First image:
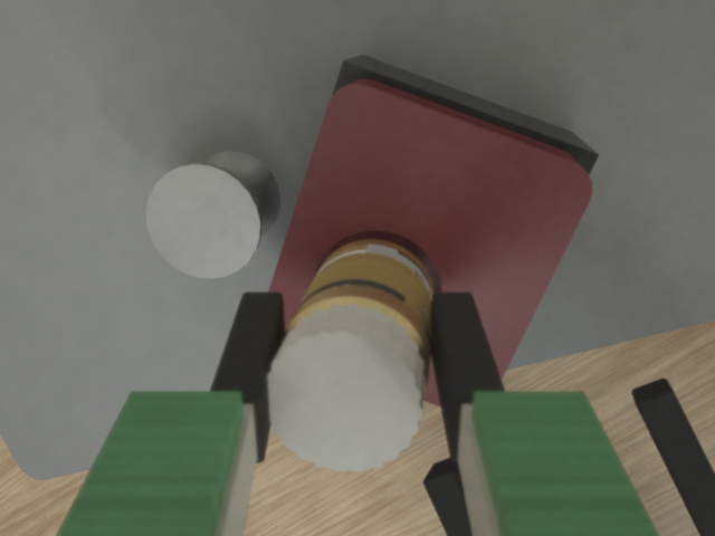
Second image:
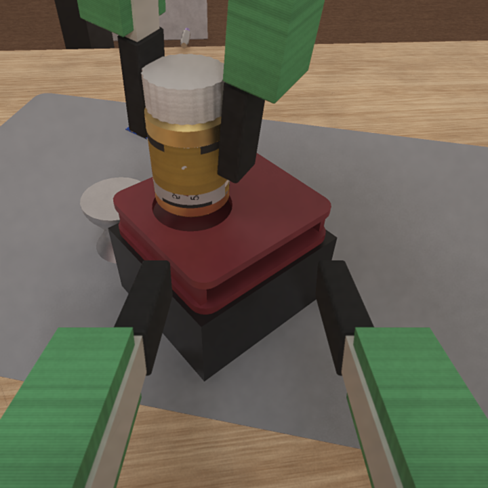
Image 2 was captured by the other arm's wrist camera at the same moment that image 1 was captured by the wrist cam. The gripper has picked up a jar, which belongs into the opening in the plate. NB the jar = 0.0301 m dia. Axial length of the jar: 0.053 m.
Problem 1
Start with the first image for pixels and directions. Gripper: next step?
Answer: It's lined up and straight, so push it straight in.
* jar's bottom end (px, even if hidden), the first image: (374, 294)
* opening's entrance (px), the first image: (376, 292)
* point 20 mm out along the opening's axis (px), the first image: (367, 325)
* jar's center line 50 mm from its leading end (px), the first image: (343, 397)
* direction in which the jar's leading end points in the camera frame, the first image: [0.13, -0.34, 0.93]
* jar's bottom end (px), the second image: (192, 196)
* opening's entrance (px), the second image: (192, 204)
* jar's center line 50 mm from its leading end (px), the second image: (185, 78)
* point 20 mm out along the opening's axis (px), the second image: (190, 163)
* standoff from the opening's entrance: 3 mm
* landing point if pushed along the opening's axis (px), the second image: (193, 202)
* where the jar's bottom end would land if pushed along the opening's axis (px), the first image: (375, 289)
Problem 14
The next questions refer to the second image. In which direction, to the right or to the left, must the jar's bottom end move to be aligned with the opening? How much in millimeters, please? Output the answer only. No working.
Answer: 0 mm
